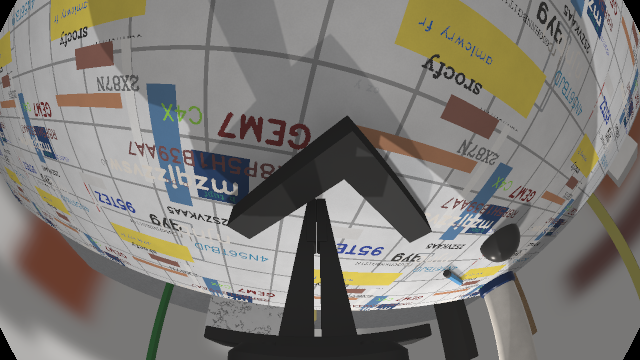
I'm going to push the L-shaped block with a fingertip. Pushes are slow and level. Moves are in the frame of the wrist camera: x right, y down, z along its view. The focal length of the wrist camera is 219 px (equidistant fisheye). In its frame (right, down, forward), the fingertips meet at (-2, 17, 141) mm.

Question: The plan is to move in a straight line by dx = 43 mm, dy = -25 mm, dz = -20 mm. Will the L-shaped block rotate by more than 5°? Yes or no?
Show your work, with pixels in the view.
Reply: The push goes from (316, 205) to (391, 165).
In the view, it goes mostly right.
The center of mass is at (340, 194).
The push's line passes through the center of mass.
Pushing right, through the center of mass, slides it with almost no turn.
Answer: No

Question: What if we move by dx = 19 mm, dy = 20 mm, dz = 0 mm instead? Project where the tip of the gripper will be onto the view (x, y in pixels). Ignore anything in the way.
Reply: (344, 235)
